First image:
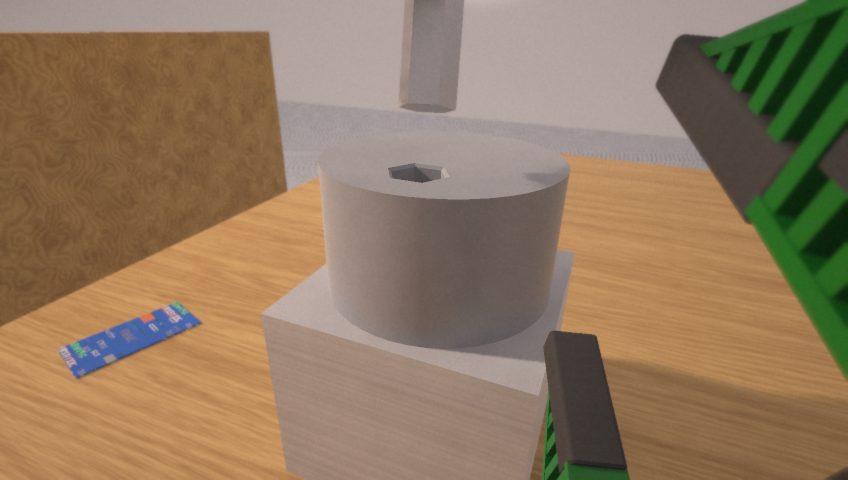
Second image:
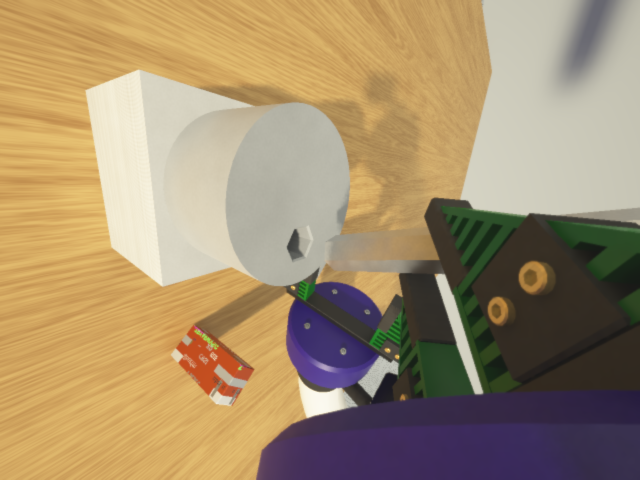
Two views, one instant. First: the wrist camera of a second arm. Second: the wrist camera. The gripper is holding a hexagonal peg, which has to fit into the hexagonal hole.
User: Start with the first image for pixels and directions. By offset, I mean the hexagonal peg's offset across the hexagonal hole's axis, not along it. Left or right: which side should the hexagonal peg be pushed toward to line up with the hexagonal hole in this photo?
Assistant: left
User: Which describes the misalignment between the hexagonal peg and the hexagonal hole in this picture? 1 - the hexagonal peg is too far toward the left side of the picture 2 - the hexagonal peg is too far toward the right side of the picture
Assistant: 2
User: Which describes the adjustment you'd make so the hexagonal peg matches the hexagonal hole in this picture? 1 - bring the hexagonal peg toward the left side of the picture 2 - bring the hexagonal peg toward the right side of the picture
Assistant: 1
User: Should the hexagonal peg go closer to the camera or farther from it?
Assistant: Farther
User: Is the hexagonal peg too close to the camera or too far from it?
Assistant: Too close
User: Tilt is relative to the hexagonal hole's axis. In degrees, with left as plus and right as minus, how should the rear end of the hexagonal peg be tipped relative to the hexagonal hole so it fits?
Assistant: +2.9°
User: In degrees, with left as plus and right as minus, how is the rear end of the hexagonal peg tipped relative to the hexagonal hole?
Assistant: -2.9°
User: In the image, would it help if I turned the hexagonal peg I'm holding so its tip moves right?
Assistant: Yes
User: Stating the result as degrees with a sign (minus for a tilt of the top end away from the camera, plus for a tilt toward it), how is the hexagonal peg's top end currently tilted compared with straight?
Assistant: -18.1°
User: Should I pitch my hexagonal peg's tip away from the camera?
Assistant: Yes.
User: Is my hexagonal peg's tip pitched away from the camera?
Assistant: No.
